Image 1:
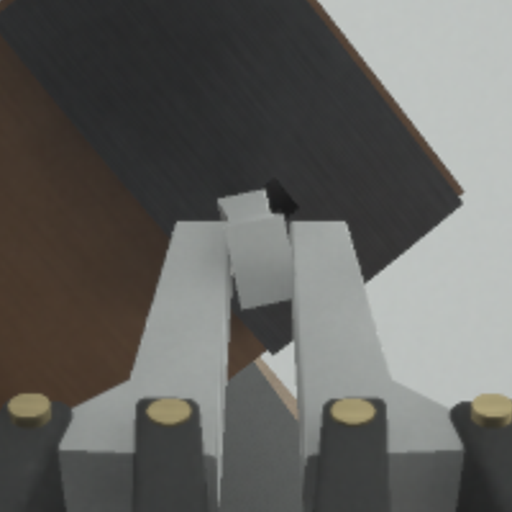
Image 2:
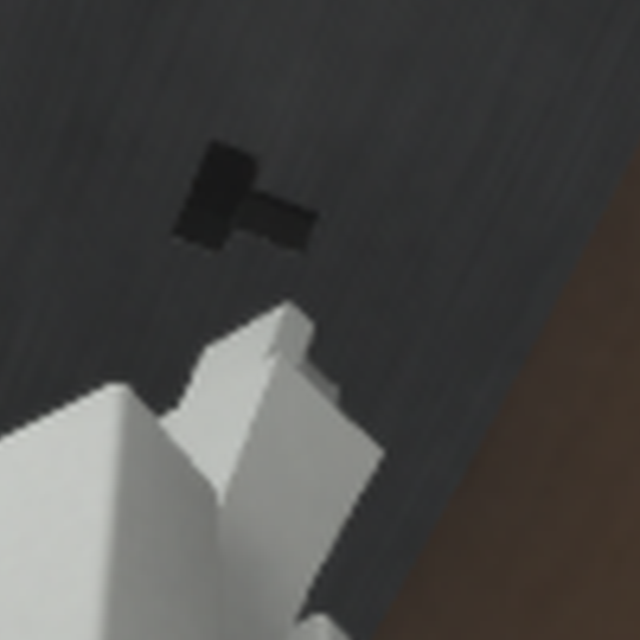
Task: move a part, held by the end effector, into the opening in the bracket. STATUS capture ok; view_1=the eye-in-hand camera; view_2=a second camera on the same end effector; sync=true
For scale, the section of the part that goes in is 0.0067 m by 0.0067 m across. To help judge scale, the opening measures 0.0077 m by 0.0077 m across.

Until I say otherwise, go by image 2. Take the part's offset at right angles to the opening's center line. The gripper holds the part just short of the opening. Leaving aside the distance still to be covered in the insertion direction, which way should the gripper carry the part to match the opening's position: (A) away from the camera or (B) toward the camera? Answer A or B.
B
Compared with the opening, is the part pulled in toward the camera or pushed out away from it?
Pushed out
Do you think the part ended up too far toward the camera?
No
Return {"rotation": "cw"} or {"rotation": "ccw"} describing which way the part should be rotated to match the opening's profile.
{"rotation": "ccw"}
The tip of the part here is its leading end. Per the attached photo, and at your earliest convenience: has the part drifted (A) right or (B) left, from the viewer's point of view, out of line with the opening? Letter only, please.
A
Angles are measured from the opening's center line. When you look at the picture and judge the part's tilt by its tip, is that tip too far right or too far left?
The tip is too far right.
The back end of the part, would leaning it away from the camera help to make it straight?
No
